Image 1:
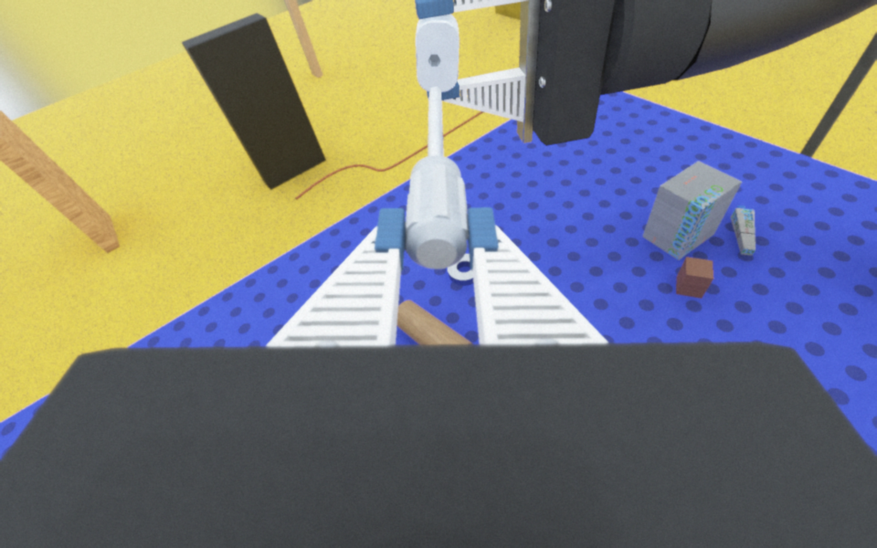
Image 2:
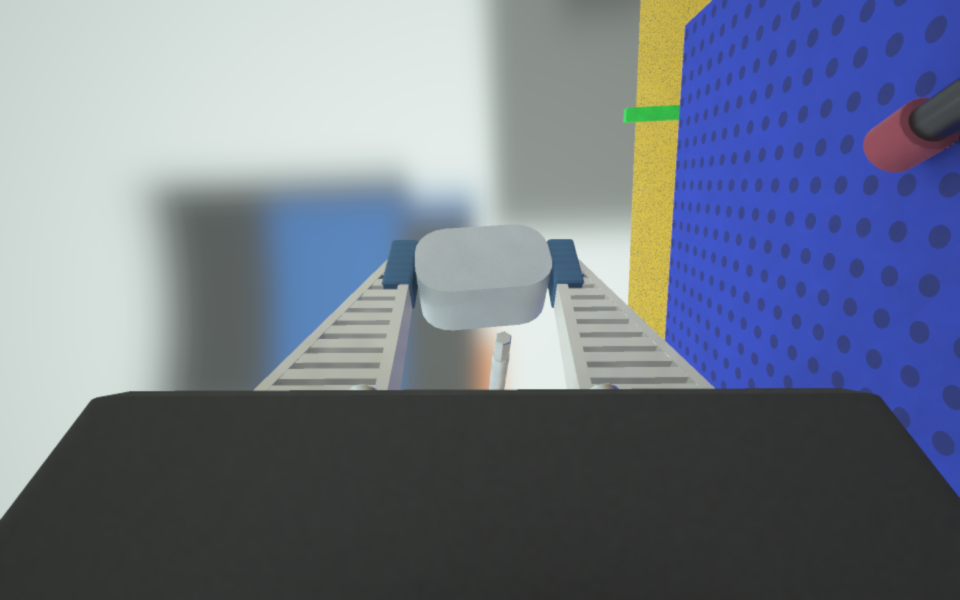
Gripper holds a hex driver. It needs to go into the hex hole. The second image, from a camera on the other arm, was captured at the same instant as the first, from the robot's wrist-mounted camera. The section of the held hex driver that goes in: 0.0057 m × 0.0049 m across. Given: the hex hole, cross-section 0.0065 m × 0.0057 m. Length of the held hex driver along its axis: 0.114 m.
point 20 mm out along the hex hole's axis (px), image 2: (483, 333)
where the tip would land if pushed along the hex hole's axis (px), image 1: (435, 73)
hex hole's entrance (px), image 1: (434, 60)
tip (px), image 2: (503, 337)
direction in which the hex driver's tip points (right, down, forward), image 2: [0.03, -0.63, -0.77]
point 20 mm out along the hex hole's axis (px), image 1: (433, 76)

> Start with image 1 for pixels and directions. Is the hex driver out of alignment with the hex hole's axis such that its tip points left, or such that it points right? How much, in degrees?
left, 0.8°
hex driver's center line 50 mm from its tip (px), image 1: (435, 142)

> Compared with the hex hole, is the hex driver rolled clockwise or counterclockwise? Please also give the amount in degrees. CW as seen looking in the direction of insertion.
counterclockwise, 12.1°

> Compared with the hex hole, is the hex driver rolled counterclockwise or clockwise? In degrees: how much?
counterclockwise, 12.1°
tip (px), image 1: (435, 92)
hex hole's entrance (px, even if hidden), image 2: (484, 292)

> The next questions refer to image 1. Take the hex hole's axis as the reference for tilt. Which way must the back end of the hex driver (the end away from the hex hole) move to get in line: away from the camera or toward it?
Away from the camera

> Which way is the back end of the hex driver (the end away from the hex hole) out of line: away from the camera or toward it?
Toward it
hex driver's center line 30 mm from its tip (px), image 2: (497, 384)

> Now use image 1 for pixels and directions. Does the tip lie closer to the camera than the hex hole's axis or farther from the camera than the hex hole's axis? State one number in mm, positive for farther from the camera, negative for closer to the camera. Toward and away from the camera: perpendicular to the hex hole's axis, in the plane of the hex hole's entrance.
+6.2

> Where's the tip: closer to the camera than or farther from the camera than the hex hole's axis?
farther
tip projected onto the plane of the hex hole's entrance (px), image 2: (507, 292)

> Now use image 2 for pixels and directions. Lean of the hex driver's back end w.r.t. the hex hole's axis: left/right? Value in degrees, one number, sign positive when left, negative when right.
+1.4
